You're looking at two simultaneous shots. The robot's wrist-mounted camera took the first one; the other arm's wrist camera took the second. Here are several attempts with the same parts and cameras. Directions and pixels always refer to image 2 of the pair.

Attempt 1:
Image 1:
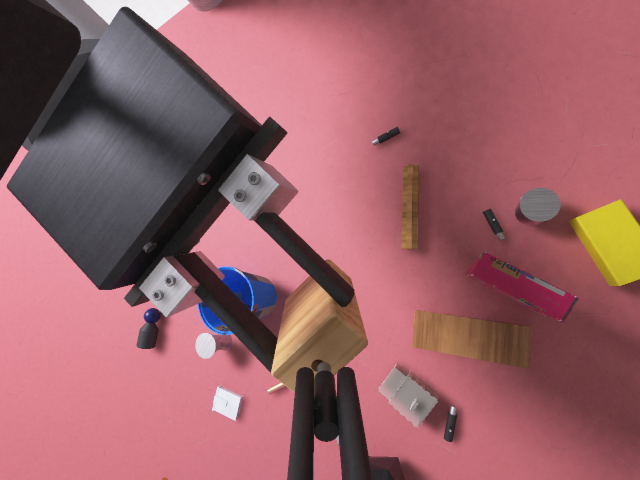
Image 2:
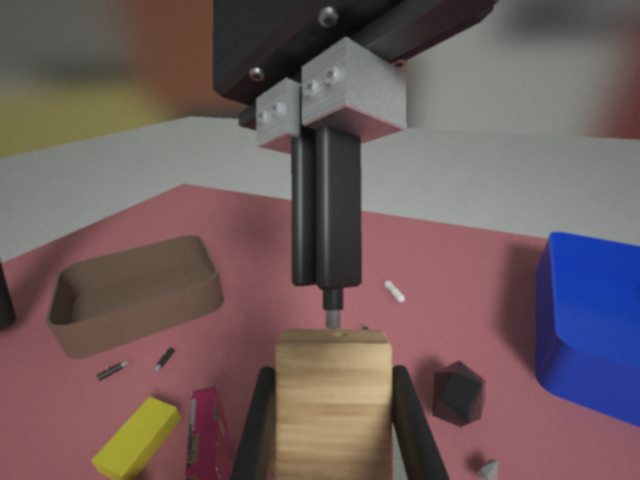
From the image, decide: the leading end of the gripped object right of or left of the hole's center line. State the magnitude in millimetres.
left, 1.9 mm
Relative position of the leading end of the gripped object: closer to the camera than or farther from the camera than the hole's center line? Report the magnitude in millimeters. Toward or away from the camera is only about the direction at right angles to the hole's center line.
farther, 0.8 mm
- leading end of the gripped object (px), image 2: [333, 327]
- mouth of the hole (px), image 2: [339, 334]
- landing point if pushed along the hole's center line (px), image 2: [333, 333]

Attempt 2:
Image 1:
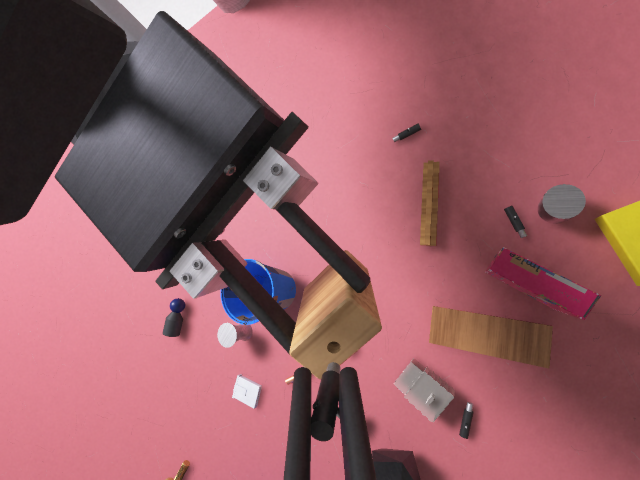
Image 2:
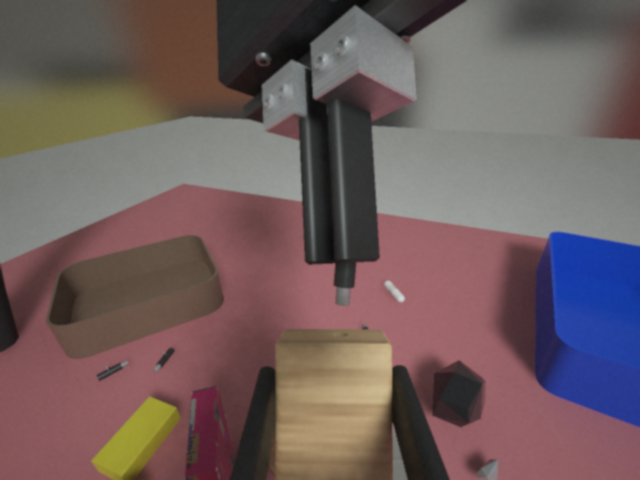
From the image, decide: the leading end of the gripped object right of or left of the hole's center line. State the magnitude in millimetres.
right, 1.0 mm
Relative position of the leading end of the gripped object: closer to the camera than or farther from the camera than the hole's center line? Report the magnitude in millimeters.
farther, 1.3 mm
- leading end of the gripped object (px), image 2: [342, 304]
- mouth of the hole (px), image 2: [339, 334]
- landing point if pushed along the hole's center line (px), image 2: [342, 333]

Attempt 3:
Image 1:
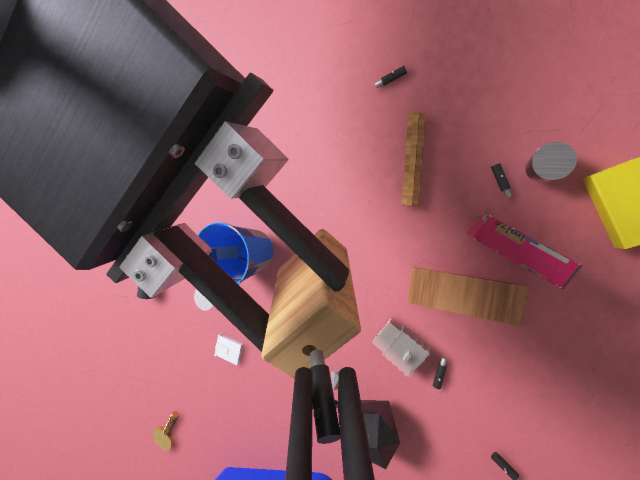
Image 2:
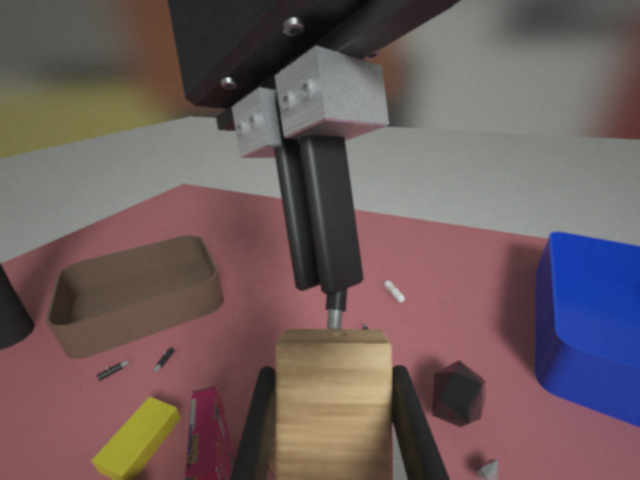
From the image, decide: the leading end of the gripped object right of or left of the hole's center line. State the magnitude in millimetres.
left, 1.7 mm
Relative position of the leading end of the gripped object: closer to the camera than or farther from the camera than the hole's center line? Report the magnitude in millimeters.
farther, 1.7 mm
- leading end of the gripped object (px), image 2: [333, 329]
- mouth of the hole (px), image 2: [339, 334]
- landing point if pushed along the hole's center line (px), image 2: [333, 333]
